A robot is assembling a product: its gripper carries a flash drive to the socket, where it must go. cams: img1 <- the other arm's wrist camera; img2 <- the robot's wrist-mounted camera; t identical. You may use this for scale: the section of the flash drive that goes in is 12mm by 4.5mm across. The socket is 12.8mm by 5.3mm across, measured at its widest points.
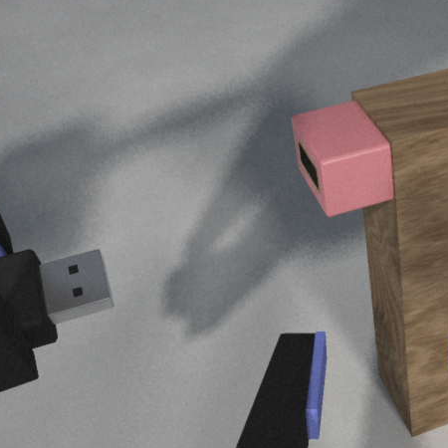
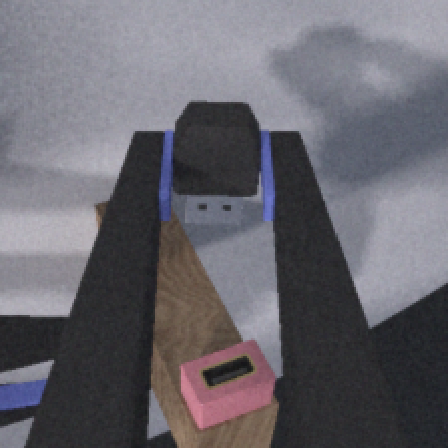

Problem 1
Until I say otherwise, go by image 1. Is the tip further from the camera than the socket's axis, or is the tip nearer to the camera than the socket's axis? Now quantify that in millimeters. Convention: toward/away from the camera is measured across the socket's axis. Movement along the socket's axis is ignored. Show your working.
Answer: Image 1: tip at (107, 277), socket at (308, 165)
Image 2: tip at (213, 217), socket at (228, 370)
Let g be the gap along the axis, d the offset away from image 1's camera, and s the offset downward in image 1
s ≈ 11.4 mm
In image 1 it looks 45.5 mm out along the axis: 0.98 g + 0.19 d - 0.01 s = 45.5
In image 2 it looks 33.7 mm out along the axis: 0.48 g + 0.78 d + 0.4 s = 33.7
Solving: g = 44.6 mm, d = 9.9 mm
Answer: 9.9 mm further

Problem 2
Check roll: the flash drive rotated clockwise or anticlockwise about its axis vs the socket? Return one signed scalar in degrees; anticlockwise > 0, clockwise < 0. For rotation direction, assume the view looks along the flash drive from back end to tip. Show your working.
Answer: Across its tip, its midline runs from (101, 253) to (112, 303)
Matched to the socket, that would run from (104, 260) to (109, 295)
So it's rolled about 24° clockwise
Answer: -24
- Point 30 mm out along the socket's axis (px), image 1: (163, 203)
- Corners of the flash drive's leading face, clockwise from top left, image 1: (99, 247), (103, 258), (114, 308), (110, 298)
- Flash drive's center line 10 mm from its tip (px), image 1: (56, 291)
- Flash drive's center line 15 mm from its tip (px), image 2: (216, 169)
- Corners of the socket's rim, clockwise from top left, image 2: (200, 371), (246, 354), (255, 370), (208, 387)
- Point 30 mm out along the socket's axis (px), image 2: (232, 307)
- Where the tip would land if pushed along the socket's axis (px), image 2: (210, 324)
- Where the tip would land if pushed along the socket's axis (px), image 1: (314, 219)

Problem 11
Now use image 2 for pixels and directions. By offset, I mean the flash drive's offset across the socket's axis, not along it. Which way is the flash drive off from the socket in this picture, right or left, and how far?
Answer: Left, 5.2 mm
